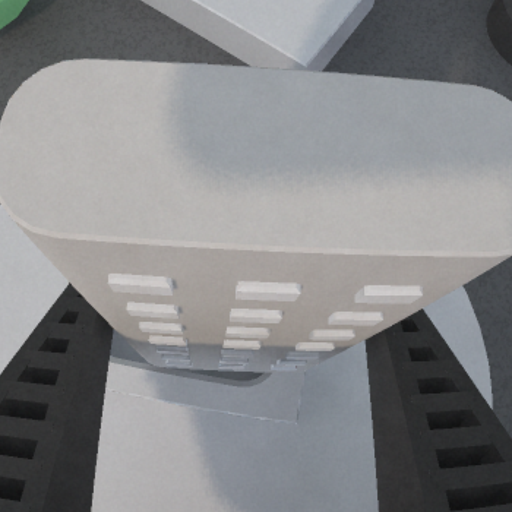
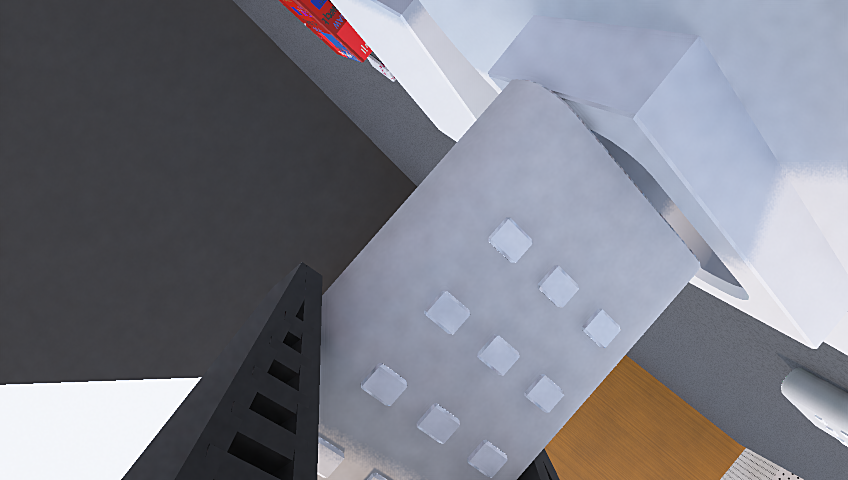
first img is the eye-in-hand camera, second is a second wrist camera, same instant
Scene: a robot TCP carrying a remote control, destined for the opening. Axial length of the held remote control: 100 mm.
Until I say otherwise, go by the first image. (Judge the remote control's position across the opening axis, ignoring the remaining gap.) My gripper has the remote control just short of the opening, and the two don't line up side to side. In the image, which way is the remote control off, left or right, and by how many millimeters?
Right, 11.2 mm
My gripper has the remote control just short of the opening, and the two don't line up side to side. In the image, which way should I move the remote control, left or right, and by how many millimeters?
Left, 11.2 mm
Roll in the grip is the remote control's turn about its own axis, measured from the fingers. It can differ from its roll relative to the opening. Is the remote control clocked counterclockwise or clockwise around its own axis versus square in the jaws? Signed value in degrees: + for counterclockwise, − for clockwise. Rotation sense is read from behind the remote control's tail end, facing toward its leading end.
-1
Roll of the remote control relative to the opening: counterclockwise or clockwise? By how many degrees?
Counterclockwise, 7°
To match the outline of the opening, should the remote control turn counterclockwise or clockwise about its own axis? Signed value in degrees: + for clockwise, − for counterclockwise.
7
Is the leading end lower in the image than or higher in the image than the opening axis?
Lower
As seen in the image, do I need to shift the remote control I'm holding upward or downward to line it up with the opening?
upward
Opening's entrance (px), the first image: [180, 335]
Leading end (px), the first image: [229, 340]
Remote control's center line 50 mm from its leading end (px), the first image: [242, 297]
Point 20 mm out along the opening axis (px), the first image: [171, 321]
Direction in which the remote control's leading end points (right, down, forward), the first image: [-0.07, 0.41, 0.91]
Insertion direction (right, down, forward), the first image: [-0.02, 0.42, 0.91]
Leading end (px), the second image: [610, 179]
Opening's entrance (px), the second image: [655, 216]
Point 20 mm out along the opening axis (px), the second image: [571, 319]
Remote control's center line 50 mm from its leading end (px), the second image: [378, 444]
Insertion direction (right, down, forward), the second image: [0.63, -0.78, -0.01]
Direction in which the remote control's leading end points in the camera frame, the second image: [0.66, -0.75, 0.01]
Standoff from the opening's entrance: 1.1 mm
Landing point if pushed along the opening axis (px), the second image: [615, 172]
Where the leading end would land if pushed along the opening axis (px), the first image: [229, 341]
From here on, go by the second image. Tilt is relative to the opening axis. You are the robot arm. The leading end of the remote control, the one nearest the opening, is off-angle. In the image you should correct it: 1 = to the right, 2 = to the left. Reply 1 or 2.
2
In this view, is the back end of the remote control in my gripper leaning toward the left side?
Yes
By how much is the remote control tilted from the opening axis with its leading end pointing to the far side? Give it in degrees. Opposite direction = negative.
2
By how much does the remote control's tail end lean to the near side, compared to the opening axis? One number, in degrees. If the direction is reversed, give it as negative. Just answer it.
2
